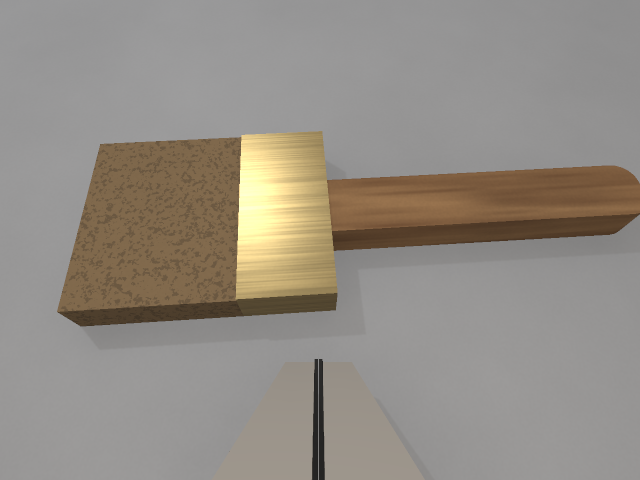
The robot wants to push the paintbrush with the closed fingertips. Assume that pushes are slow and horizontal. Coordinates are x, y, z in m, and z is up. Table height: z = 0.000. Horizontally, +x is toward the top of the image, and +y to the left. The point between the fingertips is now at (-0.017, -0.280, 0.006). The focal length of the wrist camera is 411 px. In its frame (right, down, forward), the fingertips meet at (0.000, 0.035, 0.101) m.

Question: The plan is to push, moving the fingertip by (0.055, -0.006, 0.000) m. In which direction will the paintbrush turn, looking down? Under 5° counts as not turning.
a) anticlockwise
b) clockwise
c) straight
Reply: a

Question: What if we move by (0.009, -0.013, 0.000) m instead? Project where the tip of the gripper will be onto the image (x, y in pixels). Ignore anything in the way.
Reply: (369, 347)

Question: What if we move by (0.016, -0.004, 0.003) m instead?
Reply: (334, 316)
